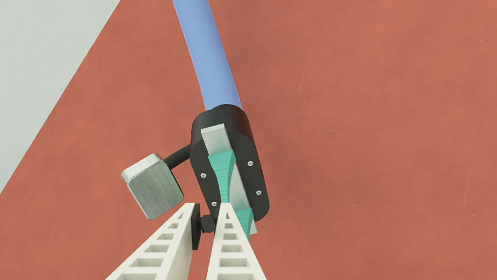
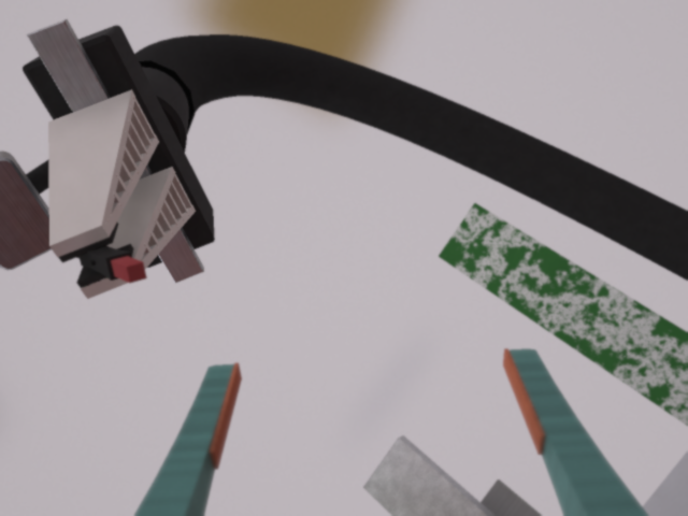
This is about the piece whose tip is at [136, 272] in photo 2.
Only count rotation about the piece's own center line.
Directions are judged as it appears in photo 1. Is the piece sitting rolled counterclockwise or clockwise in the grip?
Counterclockwise
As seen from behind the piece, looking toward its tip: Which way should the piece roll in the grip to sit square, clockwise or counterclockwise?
Clockwise
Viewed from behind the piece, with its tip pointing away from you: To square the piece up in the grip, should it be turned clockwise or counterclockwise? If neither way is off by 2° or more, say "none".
Clockwise
